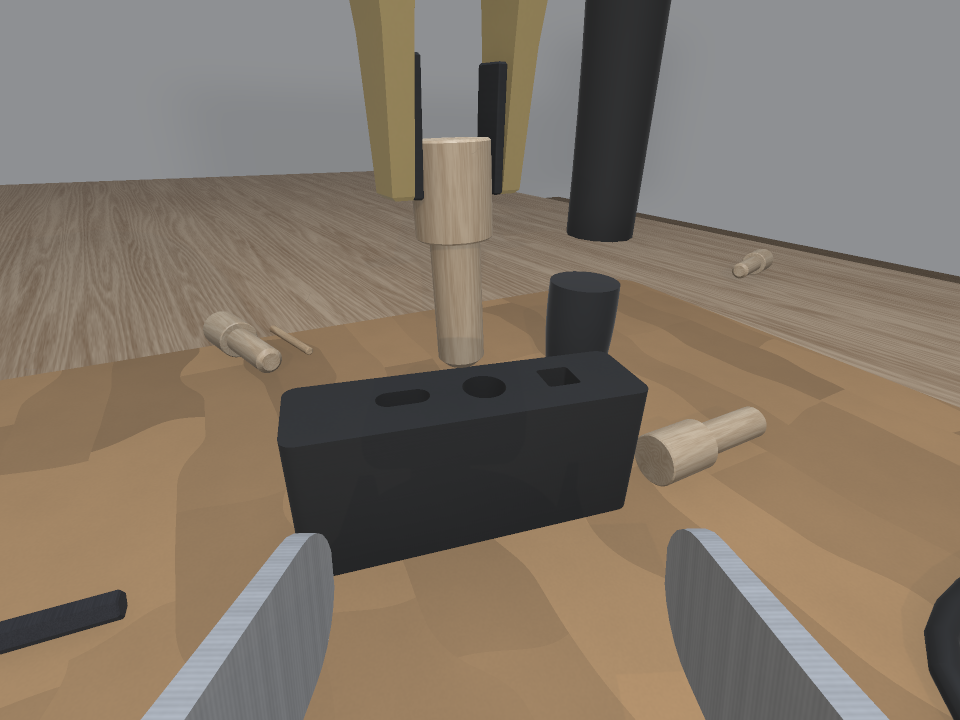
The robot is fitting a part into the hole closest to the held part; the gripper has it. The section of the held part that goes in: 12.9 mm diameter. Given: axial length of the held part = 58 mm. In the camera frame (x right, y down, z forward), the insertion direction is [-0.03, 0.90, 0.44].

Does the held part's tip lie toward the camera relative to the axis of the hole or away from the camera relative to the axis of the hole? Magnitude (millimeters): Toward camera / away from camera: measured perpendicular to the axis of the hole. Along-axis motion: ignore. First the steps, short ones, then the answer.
Bottom at [461, 360], hole at [484, 386]
Gap along the axis ≈ 10.1 mm
Pushed straight in, it lands at [461, 391]
Its miss has a component of 5.2 px toward the camera
Scale that way ≈ 1.7 px/mm
Offset = 5.2 / 1.7 = 3.1 mm
So: Toward, 3.1 mm
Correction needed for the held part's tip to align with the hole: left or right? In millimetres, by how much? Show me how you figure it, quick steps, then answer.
Bottom at [461, 360], hole at [484, 386]
Gap along the axis ≈ 10.1 mm
Pushed straight in, it lands at [461, 391]
Its miss has a component of 22.8 px left
Scale that way ≈ 3.36 px/mm
Offset = 22.8 / 3.36 = 6.8 mm
So: Right, 6.8 mm
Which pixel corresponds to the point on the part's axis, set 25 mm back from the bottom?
[456, 275]
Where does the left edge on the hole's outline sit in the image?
[462, 386]
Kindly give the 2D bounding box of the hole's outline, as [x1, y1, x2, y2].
[462, 376, 506, 398]
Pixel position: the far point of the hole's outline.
[484, 375]
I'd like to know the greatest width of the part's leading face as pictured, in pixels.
31 px
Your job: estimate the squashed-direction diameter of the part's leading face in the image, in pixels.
14 px
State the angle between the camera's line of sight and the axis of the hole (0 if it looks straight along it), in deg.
60 deg
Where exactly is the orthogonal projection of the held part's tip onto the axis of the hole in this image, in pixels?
[485, 356]
